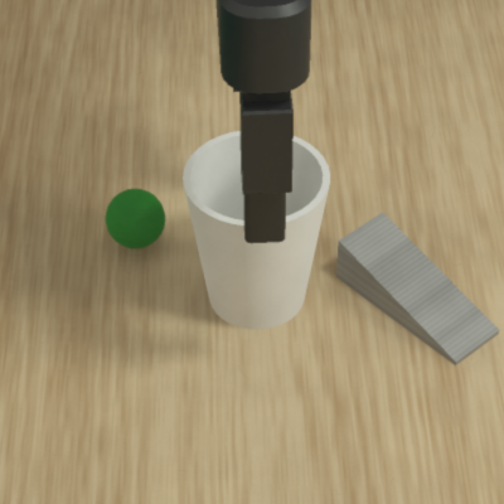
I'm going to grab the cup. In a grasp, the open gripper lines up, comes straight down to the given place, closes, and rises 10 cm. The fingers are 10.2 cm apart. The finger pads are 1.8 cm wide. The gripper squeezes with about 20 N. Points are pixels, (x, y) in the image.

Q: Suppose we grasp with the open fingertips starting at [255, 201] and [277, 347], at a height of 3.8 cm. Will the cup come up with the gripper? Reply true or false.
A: false
